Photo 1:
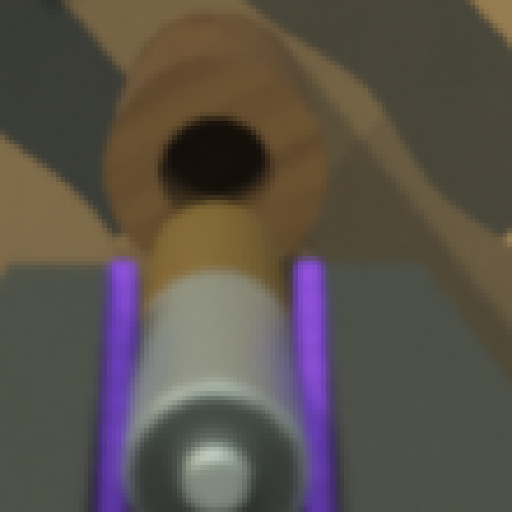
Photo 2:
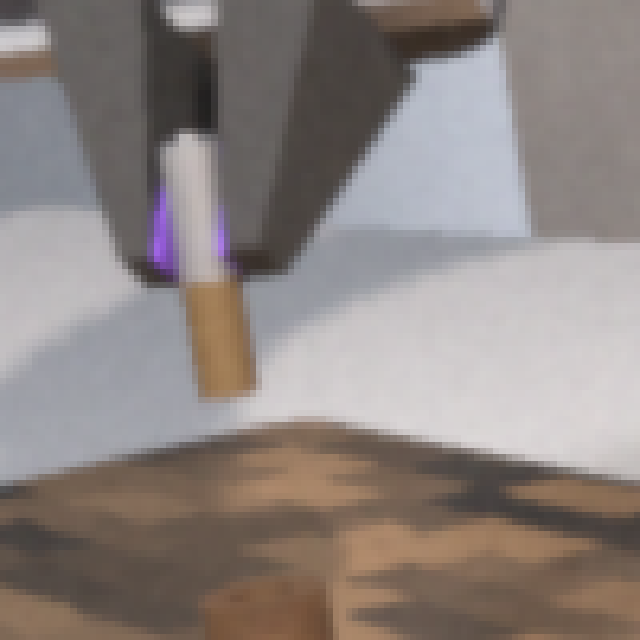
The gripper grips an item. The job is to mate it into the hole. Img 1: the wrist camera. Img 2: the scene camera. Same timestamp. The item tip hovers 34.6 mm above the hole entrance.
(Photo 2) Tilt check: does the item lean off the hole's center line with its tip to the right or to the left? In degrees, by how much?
0 degrees
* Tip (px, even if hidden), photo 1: (216, 265)
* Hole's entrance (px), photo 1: (215, 171)
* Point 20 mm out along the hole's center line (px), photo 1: (215, 220)
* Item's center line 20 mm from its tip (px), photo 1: (216, 342)
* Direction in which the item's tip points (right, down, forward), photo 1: [0.00, -0.32, 0.95]
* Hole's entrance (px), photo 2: (262, 592)
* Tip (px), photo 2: (229, 395)
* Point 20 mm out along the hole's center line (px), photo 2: (243, 478)
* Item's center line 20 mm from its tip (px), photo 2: (210, 280)
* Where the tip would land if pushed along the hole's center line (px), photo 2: (262, 592)
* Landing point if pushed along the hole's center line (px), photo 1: (215, 171)
